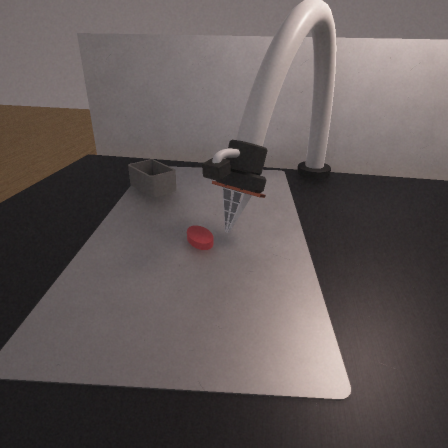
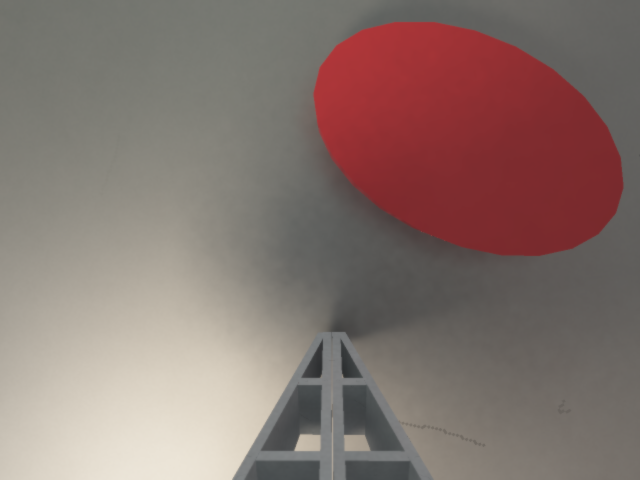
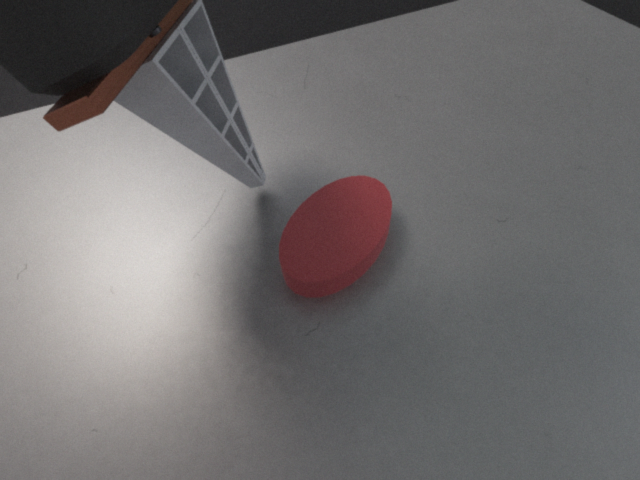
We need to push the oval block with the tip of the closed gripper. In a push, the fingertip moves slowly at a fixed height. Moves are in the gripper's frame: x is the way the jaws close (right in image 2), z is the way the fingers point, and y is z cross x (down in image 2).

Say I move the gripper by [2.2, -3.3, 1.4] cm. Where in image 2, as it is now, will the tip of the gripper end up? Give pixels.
[430, 188]

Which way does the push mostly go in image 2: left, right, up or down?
up

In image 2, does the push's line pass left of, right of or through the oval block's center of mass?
Through it

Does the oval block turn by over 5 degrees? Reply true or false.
false
